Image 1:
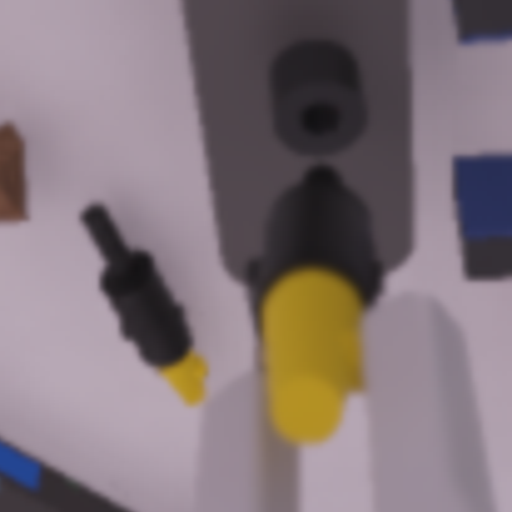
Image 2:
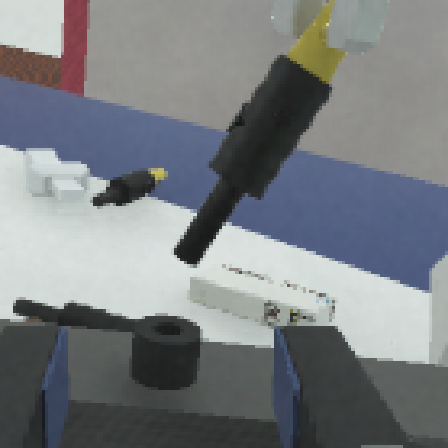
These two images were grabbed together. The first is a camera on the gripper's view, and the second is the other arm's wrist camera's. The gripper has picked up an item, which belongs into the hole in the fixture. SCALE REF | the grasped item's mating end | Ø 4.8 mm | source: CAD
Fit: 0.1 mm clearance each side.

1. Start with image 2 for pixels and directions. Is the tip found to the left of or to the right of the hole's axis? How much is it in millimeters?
right, 2 mm

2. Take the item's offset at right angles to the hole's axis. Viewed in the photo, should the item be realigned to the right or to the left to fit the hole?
Left

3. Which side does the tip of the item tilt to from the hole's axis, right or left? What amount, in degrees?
left, 26°

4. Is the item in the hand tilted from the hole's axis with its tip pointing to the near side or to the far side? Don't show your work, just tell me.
near side

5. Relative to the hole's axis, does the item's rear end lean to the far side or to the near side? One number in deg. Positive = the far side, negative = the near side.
+6

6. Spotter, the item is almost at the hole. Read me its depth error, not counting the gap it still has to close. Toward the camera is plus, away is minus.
-1 mm

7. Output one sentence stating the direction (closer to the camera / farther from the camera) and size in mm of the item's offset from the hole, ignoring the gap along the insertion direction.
The item is 1 mm farther from the camera.

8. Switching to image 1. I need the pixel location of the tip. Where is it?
[322, 184]

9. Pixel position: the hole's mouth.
[320, 120]

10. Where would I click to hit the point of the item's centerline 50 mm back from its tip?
[308, 398]

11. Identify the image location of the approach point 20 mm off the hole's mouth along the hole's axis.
[338, 239]

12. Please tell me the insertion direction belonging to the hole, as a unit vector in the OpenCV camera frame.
[-0.06, -0.53, 0.85]

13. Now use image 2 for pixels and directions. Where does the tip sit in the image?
[184, 259]

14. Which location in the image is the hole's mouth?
[168, 328]

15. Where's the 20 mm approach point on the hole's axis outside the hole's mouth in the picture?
[179, 220]

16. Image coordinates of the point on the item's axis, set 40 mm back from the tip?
[318, 53]

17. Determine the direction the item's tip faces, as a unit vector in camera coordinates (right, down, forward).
[-0.53, 0.81, 0.27]

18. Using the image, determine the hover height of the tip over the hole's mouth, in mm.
13 mm

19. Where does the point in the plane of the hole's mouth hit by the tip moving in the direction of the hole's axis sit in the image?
[176, 327]

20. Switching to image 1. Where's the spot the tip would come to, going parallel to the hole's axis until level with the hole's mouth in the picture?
[312, 111]

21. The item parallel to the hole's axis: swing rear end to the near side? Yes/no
no

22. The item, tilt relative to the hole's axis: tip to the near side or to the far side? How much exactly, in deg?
far side, 26°
